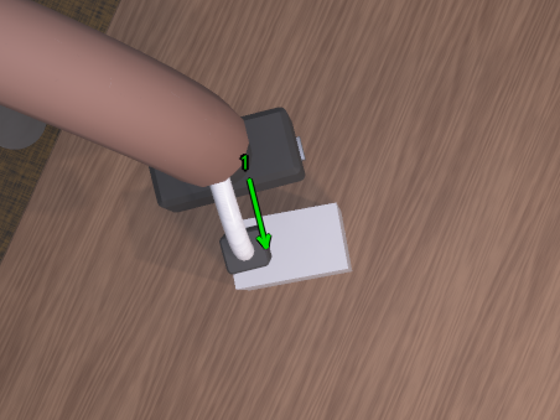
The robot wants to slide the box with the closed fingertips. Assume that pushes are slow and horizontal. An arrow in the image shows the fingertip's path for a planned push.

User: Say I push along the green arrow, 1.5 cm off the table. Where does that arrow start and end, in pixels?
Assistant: From [249, 180] to [266, 246]

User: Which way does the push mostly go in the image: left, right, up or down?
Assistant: down

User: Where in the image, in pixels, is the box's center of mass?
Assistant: [291, 248]

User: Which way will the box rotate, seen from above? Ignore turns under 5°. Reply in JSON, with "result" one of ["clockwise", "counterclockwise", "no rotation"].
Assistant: {"result": "counterclockwise"}
